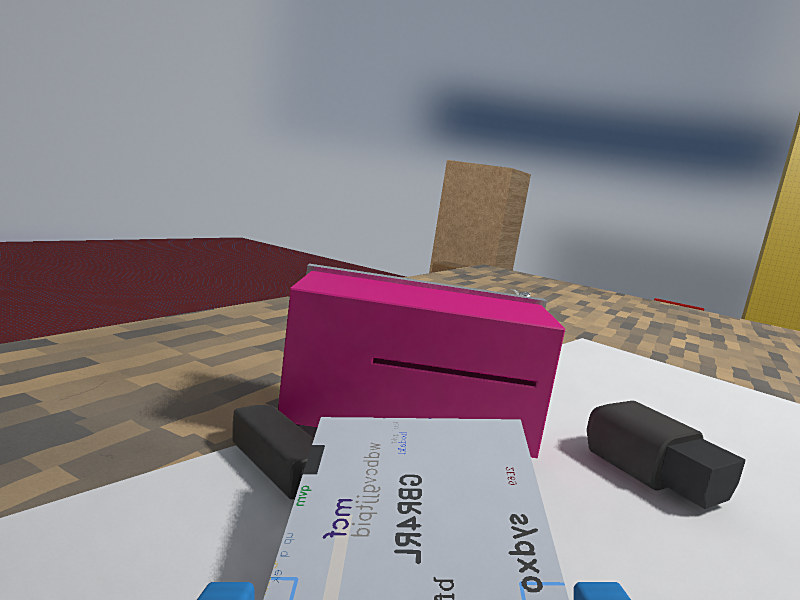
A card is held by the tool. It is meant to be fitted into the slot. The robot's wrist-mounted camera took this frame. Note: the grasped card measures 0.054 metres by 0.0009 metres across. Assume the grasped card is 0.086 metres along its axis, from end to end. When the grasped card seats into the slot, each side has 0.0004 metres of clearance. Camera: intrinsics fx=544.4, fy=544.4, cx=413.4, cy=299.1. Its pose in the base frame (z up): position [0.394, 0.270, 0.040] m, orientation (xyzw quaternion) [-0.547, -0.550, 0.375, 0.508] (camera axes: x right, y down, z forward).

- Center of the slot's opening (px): (454, 372)
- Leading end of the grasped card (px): (420, 419)
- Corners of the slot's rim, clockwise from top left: (375, 358), (535, 381), (534, 386), (374, 363)
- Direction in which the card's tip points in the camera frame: [0.03, -0.38, 0.92]
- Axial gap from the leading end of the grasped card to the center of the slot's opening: 33.9 mm
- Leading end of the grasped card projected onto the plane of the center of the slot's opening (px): (419, 376)
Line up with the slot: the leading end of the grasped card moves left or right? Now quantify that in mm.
Right, 11.7 mm
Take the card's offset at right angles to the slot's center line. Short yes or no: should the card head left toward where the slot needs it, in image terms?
No
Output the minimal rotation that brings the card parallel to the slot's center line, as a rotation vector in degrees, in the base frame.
[-1, -10, -1]
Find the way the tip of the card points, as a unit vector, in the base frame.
[-0.98, 0.11, 0.18]
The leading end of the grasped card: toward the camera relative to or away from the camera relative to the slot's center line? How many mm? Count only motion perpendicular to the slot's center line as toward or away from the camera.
Away, 0.2 mm
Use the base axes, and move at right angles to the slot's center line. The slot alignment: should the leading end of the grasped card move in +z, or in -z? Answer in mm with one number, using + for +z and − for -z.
3.1
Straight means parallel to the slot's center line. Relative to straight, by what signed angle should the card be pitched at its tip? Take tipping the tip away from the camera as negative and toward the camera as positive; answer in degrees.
-10.3°
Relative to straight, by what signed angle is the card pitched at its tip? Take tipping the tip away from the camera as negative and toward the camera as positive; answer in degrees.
+10.3°
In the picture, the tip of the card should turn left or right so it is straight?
left
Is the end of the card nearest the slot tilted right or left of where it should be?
right
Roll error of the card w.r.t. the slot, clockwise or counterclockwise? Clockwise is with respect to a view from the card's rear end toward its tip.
Counterclockwise
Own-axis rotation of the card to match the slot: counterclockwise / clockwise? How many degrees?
Clockwise, 8.6°
